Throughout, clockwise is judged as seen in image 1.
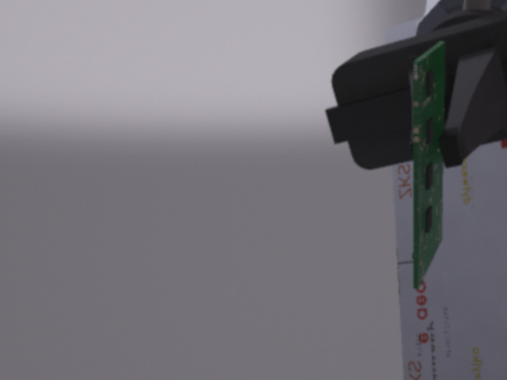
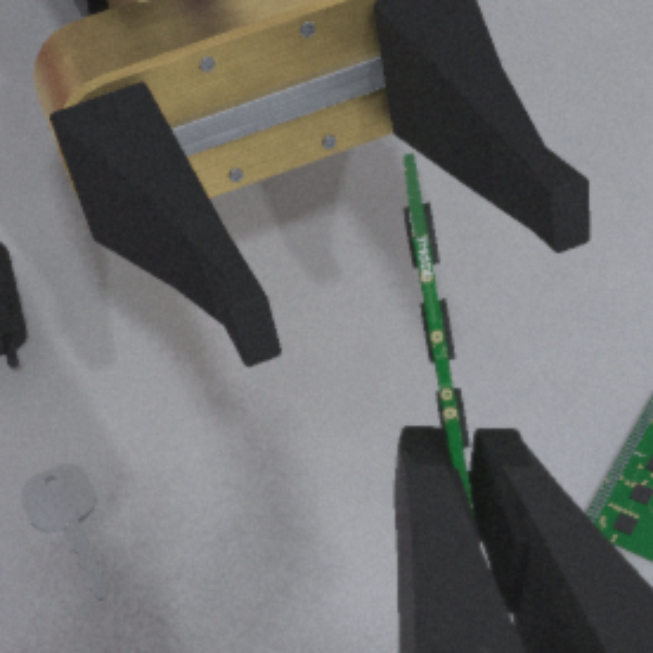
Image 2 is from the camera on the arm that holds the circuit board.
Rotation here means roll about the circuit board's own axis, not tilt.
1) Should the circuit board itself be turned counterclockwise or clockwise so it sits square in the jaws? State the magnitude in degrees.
15 degrees counterclockwise
